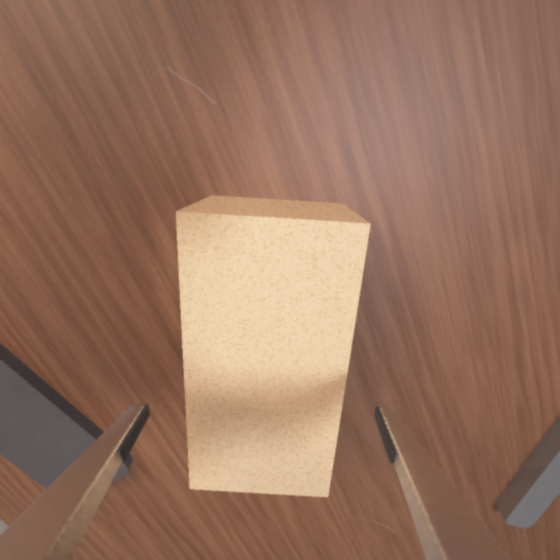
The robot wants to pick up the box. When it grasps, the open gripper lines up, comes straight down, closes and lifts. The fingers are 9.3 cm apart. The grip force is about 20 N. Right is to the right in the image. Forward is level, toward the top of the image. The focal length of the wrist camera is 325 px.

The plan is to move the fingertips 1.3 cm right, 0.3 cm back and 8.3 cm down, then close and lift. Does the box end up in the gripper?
No.
